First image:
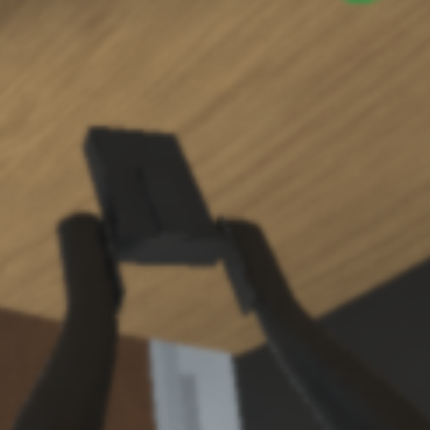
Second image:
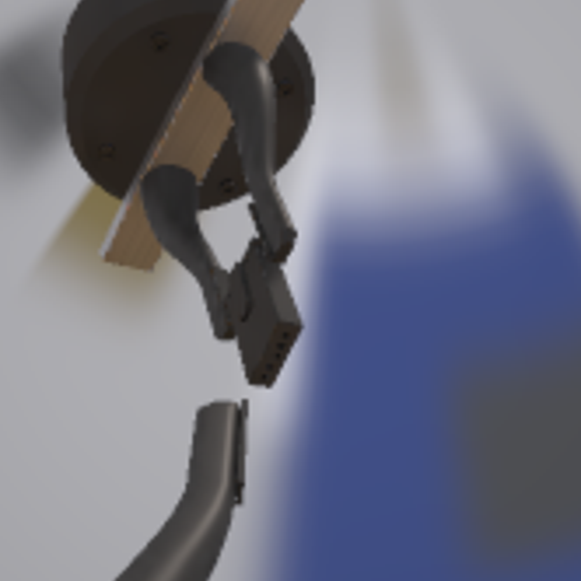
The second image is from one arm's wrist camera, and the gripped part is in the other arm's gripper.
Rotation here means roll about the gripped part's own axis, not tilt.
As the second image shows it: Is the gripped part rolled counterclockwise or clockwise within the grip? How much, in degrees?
5° counterclockwise
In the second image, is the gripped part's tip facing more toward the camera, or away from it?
toward
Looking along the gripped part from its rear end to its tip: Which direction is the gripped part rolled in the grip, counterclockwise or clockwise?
clockwise
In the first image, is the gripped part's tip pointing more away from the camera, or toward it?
away
